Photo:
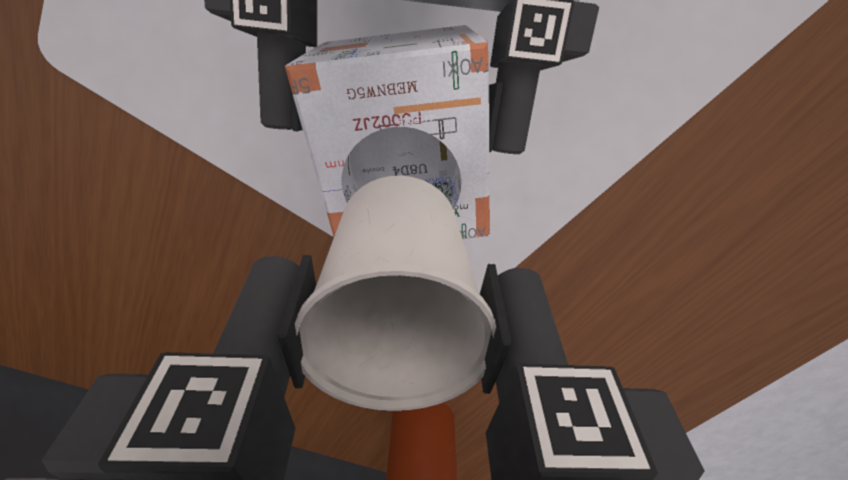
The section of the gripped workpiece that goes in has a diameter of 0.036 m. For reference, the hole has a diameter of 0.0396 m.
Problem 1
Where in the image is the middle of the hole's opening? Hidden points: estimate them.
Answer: (401, 186)
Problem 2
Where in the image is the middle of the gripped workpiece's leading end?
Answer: (399, 228)
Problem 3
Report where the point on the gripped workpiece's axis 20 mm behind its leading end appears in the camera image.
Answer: (398, 266)
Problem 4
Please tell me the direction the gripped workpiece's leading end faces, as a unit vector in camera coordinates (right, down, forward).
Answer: [-0.04, -0.56, 0.83]
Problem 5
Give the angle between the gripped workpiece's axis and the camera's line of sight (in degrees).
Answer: 32
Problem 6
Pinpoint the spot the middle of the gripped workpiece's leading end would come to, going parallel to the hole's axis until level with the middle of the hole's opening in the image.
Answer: (400, 209)
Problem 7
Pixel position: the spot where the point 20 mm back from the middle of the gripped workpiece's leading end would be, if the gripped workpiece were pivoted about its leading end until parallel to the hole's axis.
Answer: (397, 266)
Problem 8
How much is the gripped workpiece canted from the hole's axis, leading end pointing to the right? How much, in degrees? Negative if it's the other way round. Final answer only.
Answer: -1
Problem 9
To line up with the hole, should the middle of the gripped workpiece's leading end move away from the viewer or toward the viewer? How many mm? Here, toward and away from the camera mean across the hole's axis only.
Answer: 8.8 mm toward
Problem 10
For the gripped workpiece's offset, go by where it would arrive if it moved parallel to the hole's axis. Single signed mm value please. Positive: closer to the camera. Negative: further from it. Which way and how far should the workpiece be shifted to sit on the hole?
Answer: 8.8
